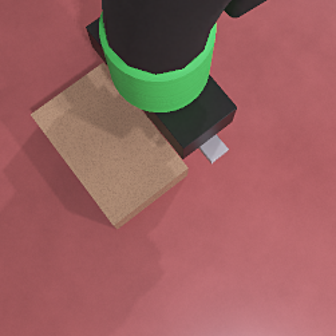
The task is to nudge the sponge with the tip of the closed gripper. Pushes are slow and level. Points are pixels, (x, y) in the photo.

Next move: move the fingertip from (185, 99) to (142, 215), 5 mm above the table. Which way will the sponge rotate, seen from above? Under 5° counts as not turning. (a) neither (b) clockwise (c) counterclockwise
b
